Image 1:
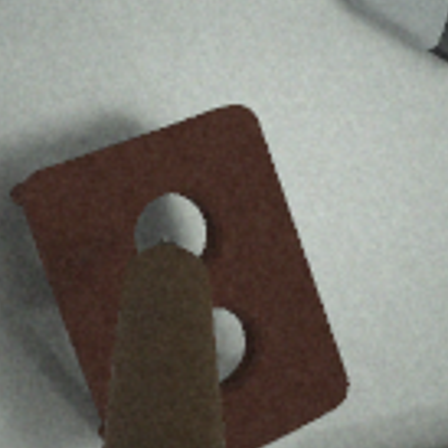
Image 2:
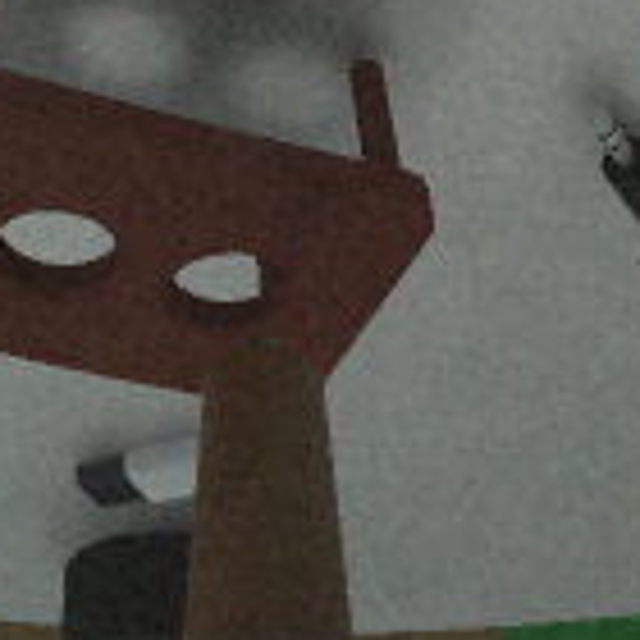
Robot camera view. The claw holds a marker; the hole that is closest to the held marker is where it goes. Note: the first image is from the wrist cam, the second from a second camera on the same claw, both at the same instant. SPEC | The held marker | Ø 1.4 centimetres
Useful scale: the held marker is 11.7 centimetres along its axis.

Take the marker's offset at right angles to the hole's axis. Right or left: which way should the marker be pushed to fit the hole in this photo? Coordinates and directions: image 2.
It should be pushed to the left.

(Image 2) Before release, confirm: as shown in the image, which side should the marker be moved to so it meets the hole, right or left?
Left

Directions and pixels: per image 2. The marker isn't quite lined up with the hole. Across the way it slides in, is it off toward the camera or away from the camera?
toward

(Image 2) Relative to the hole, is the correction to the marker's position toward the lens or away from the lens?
Away from the lens

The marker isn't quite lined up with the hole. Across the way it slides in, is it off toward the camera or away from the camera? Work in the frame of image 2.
toward

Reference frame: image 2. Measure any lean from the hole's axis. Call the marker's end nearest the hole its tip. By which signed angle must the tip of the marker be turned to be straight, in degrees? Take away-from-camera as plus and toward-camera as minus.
-29°

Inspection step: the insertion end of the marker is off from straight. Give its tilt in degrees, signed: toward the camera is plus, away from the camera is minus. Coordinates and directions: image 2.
-29°

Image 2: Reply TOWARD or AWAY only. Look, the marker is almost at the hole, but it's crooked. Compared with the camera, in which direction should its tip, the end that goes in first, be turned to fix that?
TOWARD

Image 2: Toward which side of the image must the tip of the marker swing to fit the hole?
Left
